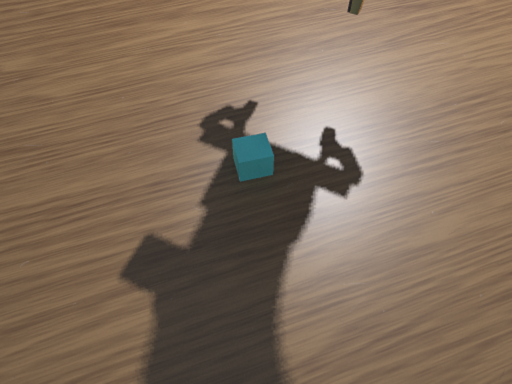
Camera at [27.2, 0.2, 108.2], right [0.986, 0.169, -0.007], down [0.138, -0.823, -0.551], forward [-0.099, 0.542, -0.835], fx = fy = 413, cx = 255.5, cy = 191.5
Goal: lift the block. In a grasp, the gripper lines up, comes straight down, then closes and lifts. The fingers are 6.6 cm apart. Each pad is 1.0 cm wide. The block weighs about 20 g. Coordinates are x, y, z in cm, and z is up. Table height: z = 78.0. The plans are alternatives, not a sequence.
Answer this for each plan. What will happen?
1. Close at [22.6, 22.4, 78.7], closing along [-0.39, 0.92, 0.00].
It's held firmly, and lifts cleanly.
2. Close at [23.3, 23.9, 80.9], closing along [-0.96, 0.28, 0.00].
The fingers miss it, and close on air.
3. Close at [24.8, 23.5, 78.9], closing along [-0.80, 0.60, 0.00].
It slips out as the fingers close.
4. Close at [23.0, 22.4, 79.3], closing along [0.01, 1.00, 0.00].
It's held firmly, and lifts cleanly.
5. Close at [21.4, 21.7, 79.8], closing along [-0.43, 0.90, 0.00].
It's held firmly, and lifts cleanly.
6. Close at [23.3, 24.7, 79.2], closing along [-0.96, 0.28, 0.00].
It slips out as the fingers close.
